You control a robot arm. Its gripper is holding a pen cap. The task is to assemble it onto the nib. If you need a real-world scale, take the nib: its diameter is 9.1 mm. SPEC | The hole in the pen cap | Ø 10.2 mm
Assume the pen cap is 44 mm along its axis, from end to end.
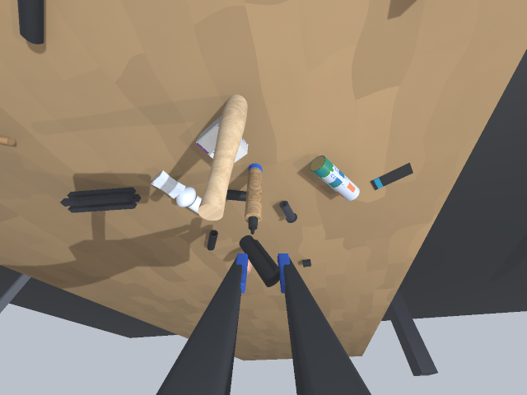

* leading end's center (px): [245, 241]
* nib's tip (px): [252, 233]
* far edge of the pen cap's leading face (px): [246, 246]
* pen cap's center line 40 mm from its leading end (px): [270, 276]
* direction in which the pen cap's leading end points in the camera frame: [-0.51, -0.49, 0.71]
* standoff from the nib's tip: 3.5 mm
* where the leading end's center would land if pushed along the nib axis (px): [246, 237]
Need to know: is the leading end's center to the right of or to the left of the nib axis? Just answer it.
left
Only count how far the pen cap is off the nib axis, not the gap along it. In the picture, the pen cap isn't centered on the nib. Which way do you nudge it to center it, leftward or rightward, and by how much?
Rightward, 5.4 mm
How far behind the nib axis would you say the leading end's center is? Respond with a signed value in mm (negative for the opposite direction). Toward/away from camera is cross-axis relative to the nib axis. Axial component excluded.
6.6
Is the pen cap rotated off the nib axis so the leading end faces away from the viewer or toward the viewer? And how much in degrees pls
away, 13°
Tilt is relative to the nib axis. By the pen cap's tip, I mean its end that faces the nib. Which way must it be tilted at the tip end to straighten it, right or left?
right
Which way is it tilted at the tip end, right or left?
left
